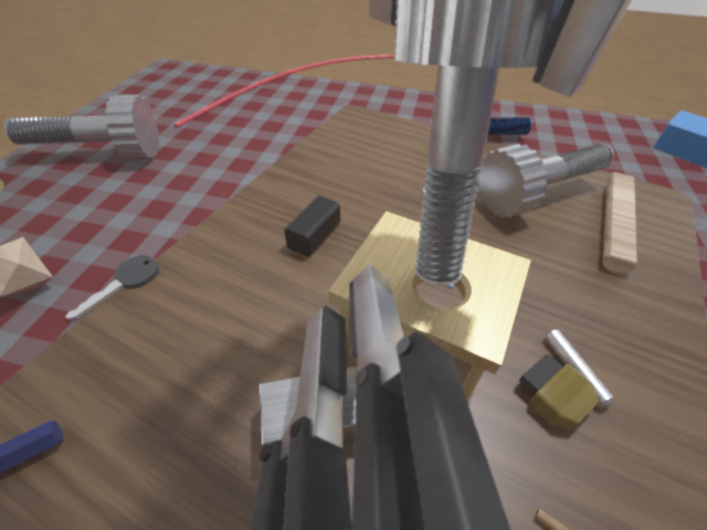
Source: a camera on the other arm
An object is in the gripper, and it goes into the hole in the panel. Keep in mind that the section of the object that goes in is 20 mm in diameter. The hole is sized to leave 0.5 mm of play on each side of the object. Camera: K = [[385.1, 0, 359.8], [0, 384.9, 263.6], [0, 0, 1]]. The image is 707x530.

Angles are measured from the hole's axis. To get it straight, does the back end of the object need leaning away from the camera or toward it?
Toward the camera
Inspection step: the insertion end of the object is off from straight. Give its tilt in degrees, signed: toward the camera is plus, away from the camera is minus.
15°
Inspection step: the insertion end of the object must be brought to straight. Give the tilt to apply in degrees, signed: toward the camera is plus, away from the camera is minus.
-15°
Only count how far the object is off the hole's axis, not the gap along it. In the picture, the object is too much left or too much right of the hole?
Too much left
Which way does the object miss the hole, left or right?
left
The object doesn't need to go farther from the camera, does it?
No, it doesn't.
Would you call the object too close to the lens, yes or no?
No
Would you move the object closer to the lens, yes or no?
Yes
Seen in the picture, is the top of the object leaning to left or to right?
left
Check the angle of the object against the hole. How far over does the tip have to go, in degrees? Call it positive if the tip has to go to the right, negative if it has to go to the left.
-6°
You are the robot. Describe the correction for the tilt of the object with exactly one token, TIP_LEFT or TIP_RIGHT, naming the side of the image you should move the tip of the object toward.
TIP_LEFT
